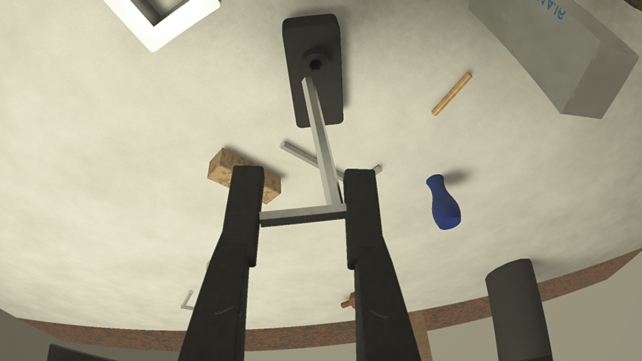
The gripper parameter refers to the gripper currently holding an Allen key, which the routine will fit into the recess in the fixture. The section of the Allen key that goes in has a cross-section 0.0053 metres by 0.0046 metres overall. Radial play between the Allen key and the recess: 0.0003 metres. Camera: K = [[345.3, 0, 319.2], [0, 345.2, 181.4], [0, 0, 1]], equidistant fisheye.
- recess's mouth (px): (316, 65)
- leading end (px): (307, 80)
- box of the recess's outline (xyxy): [309, 60, 322, 70]
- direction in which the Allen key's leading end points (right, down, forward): [-0.15, -0.79, 0.59]
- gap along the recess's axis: 10 mm
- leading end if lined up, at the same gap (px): (317, 78)
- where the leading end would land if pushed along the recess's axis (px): (306, 67)
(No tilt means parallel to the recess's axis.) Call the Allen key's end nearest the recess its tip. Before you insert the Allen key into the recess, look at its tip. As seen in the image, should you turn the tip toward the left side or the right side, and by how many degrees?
The right side, 4 degrees
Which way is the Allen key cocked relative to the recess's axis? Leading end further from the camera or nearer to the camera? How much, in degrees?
2 deg nearer
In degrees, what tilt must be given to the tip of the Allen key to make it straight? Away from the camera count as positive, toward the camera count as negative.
+2°
